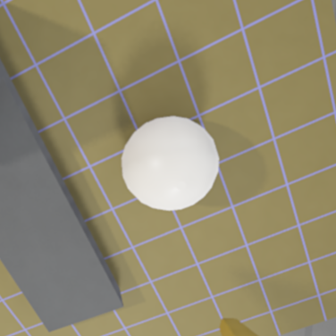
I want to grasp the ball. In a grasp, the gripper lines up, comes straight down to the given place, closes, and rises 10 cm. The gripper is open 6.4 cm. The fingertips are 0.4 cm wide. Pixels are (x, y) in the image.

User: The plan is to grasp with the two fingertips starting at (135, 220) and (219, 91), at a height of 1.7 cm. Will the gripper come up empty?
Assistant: No
